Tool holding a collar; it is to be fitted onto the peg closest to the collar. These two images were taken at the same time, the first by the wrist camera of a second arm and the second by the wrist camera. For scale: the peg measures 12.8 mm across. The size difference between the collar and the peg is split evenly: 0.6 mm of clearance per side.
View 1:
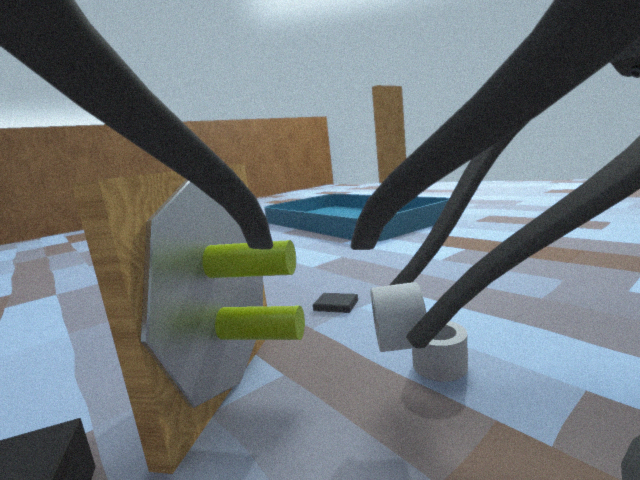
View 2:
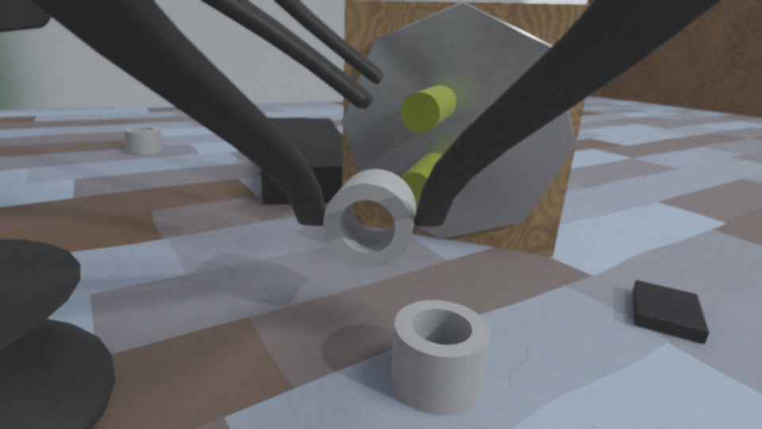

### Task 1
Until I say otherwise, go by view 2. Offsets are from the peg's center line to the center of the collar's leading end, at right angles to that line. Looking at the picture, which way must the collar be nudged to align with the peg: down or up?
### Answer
Down
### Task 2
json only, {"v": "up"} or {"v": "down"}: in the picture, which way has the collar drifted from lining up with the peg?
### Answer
{"v": "up"}
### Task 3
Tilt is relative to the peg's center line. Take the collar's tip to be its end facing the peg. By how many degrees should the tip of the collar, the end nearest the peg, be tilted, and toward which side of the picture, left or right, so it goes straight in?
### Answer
10° to the right
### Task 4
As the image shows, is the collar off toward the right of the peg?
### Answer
No
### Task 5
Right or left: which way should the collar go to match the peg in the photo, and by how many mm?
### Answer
Right, 4 mm
